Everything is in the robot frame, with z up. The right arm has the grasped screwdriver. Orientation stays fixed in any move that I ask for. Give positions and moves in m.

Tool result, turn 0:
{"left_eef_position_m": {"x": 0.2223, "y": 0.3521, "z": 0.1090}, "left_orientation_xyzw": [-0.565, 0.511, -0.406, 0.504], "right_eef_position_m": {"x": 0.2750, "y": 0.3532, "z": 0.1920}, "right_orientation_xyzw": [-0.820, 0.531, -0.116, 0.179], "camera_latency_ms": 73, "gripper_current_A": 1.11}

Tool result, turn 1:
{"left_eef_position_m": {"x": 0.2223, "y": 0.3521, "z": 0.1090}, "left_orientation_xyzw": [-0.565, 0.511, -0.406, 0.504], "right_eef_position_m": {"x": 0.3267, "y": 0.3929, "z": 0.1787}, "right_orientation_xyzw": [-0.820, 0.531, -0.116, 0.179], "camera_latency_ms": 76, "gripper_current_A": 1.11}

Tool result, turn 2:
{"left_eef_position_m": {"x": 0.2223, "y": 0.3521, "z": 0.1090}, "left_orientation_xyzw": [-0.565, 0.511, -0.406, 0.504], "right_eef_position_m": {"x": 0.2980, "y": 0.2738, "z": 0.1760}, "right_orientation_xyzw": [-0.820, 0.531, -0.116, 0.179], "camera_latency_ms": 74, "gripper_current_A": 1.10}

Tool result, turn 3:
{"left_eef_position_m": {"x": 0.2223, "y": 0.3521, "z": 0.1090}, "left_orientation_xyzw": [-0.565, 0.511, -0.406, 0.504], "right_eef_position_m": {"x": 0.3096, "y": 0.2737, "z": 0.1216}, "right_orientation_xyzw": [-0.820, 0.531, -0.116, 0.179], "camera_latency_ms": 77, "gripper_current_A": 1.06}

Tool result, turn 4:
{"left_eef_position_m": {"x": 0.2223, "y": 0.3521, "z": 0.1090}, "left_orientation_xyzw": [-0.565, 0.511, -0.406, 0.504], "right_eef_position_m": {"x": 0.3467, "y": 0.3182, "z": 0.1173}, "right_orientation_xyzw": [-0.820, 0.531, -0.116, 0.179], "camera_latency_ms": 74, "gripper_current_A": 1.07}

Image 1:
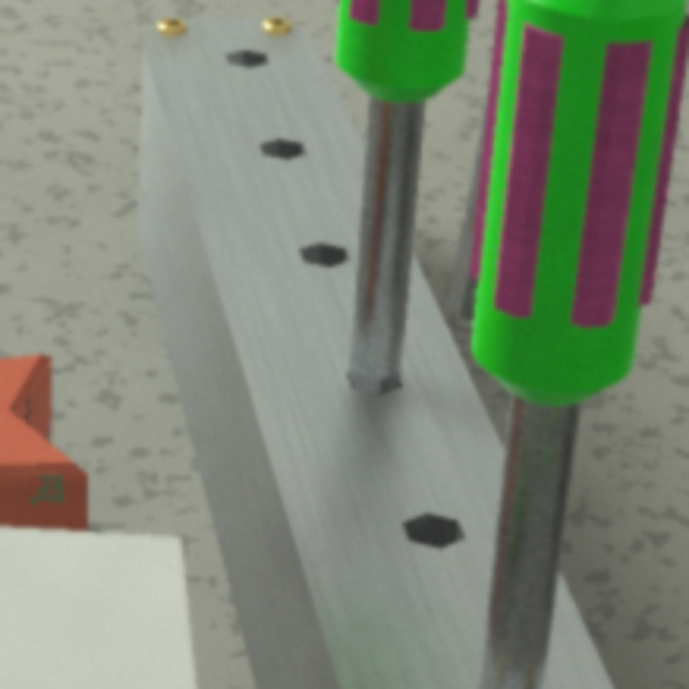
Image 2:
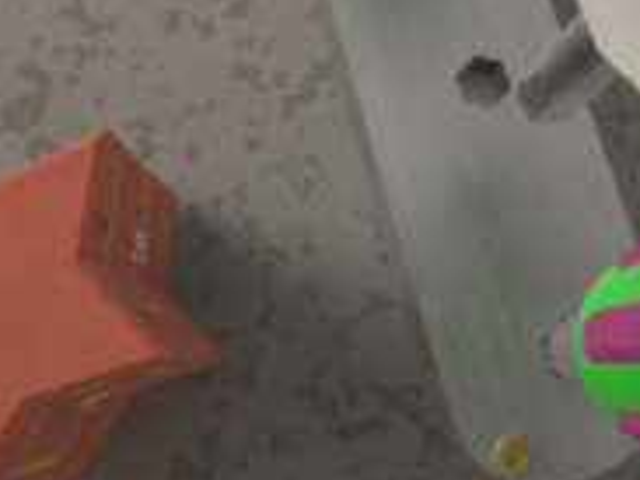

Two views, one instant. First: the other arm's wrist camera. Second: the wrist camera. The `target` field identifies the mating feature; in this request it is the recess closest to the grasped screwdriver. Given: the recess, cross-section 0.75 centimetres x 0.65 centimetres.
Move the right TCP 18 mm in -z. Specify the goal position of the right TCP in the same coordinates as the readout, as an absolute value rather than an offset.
{"x": 0.3467, "y": 0.3182, "z": 0.0993}
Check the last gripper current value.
1.07 A
